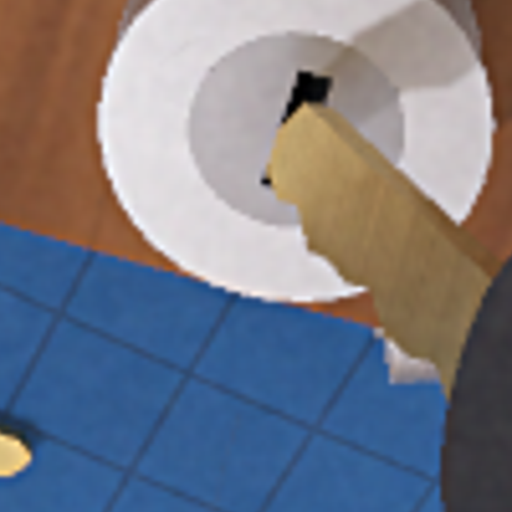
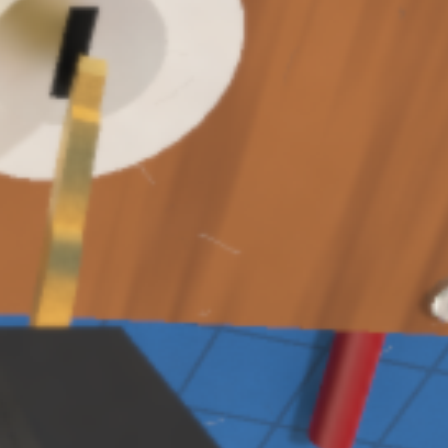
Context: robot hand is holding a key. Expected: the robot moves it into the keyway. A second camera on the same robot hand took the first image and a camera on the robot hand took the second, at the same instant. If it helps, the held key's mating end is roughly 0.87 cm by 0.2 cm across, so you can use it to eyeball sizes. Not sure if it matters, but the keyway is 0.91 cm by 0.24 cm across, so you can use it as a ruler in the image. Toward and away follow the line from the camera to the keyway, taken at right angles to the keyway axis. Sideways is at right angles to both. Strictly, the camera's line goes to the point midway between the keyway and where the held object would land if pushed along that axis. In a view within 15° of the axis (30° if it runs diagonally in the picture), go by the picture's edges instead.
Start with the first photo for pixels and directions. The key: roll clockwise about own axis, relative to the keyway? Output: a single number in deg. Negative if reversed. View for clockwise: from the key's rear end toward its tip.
0
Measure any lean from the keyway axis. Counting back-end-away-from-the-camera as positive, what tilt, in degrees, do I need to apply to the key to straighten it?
6 degrees
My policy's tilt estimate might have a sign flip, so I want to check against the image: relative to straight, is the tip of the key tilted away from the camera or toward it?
The tip is tilted away from the camera.
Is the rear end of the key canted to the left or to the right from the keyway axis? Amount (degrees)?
right, 20°
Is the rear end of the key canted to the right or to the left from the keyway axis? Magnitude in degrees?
right, 20°
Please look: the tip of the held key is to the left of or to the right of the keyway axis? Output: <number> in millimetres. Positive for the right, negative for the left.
-0.6
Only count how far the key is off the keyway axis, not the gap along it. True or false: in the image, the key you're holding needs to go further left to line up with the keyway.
False
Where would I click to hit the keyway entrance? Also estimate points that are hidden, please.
x=296, y=132
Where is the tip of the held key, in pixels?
x=285, y=152
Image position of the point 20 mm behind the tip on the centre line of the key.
x=402, y=274
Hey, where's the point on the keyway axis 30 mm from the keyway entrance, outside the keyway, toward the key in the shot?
x=289, y=383
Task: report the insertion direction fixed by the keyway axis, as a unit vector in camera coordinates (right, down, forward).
[-0.14, -0.35, 0.93]
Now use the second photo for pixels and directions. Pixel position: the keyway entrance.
x=73, y=52
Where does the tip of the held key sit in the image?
x=90, y=69
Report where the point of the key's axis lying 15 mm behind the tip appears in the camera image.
x=68, y=204
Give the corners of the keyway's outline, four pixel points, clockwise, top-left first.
x=69, y=5, x=99, y=6, x=77, y=98, x=48, y=97
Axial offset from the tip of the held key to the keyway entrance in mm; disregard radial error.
2.8 mm
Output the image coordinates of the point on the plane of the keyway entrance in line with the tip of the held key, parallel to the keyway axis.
x=81, y=50
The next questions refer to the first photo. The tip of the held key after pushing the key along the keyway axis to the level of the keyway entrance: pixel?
x=286, y=134
